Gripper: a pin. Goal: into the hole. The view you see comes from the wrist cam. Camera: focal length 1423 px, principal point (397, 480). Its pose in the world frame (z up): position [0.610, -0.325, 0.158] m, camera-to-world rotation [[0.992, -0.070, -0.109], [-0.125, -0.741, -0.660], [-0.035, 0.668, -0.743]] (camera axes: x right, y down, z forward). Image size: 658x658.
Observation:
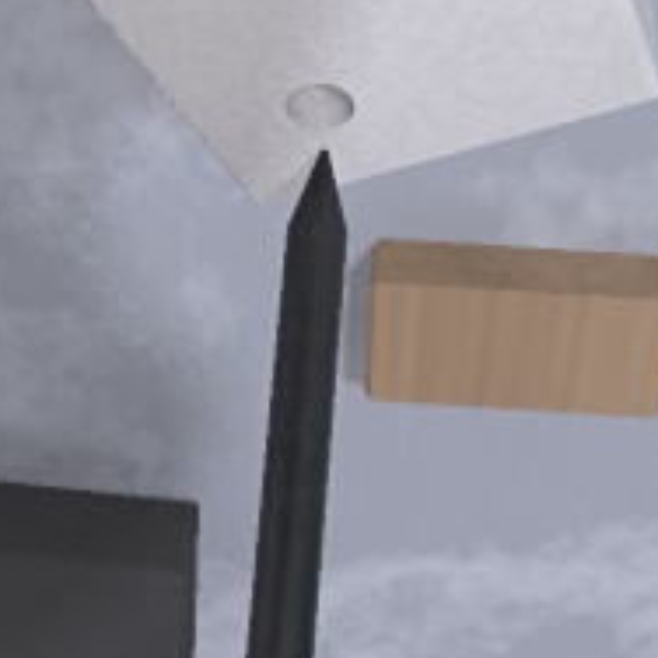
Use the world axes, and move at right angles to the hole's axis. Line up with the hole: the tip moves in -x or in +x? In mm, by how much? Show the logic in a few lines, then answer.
Move right ≈ -0.3 mm, along [0.98, -0.17, -0.07]
Move away from the camera ≈ -3.5 mm, along [-0.18, -0.91, -0.37]
x: -0.3 × 0.98 + -3.5 × -0.18 = 0.3 mm
=> 0.3 mm +x
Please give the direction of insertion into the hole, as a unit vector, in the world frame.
[0.00, 0.38, -0.93]
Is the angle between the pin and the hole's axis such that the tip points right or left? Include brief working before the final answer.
Tip at (324, 151)
20 mm back along its center line: (295, 485)
If it were straight, that would be at (321, 468)
The difference has a component of 26.8 px left
At about 19.56 px/mm, that's 26.8 / 19.56 = 1.4 mm
Its back end leans asin(1.4 / 20) = 4° that way, so its tip points right
=> Right
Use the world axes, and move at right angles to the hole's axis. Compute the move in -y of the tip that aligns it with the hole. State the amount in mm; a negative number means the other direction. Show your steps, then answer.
Move right ≈ -0.3 mm, along [0.98, -0.17, -0.07]
Move away from the camera ≈ -3.5 mm, along [-0.18, -0.91, -0.37]
y: -0.3 × -0.17 + -3.5 × -0.91 = 3.2 mm
=> -3.2
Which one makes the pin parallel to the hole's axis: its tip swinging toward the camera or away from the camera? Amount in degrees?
7 deg away
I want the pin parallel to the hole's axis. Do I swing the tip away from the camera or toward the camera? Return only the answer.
Away
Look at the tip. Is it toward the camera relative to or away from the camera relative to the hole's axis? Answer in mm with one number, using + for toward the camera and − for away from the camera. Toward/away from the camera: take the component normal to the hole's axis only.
-3.5
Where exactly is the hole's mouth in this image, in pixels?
(319, 107)
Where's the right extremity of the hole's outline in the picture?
(354, 108)
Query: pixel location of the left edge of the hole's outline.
(285, 106)
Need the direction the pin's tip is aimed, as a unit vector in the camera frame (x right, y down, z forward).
[0.06, -0.94, 0.32]
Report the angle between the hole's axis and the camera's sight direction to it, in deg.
49
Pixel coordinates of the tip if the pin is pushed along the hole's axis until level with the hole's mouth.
(324, 148)
